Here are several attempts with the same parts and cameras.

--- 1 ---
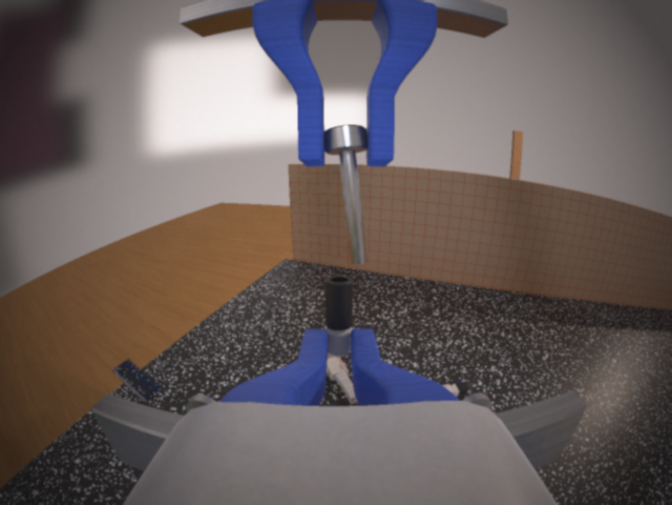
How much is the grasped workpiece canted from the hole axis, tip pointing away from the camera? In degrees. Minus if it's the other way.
-1
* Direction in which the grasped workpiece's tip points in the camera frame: [0.11, 0.97, 0.20]

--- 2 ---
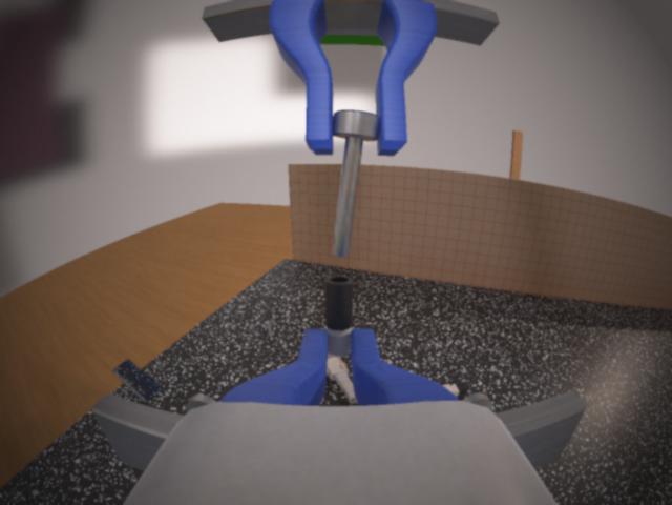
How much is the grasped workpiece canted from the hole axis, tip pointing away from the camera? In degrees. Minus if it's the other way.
+5
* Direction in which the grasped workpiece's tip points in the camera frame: [-0.11, 0.94, 0.31]
